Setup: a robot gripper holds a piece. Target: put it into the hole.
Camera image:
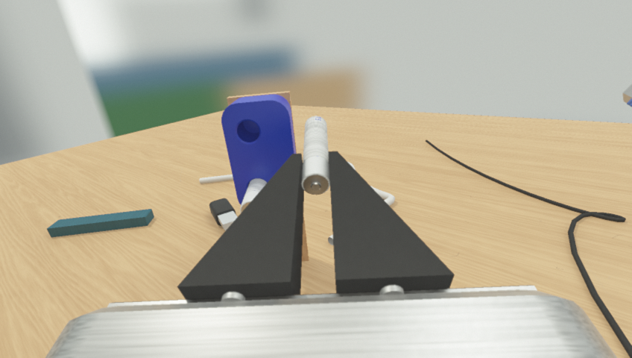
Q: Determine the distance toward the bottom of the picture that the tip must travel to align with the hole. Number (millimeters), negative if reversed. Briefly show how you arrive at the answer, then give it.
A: Tip at x=315, y=125, hole at x=248, y=131
Gap along the axis ≈ 5.1 mm
Pushed straight in, it lands at x=315, y=123
Its miss has a component of 8.0 px toward the top of the picture
Scale that way ≈ 2.0 px/mm
Offset = 8.0 / 2.0 = 4.0 mm
=> 4.0

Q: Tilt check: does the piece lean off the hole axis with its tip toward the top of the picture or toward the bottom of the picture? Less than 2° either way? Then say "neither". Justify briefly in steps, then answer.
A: Tip at x=315, y=125
30 mm back along its center line: x=315, y=162
If it were straight, that would be at x=319, y=143
The difference has a component of 19.9 px toward the bottom of the picture
At about 2.41 px/mm, that's 19.9 / 2.41 = 8.3 mm
Its rear end leans asin(8.3 / 30) = 16° that way, so its tip points toward the top of the picture
=> Up

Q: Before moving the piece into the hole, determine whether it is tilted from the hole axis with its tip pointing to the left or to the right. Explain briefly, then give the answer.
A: Tip at x=315, y=125
30 mm back along its center line: x=315, y=162
If it were straight, that would be at x=319, y=143
The difference has a component of 3.5 px to the left
At about 2.53 px/mm, that's 3.5 / 2.53 = 1.4 mm
Its rear end leans asin(1.4 / 30) = 3° that way, so its tip points to the right
=> Right
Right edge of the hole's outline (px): x=259, y=131
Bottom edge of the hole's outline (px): x=249, y=142
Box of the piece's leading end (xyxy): [305, 116, 326, 134]
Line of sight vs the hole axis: 17°
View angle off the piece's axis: 29°
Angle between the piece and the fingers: 0°
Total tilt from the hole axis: 16°
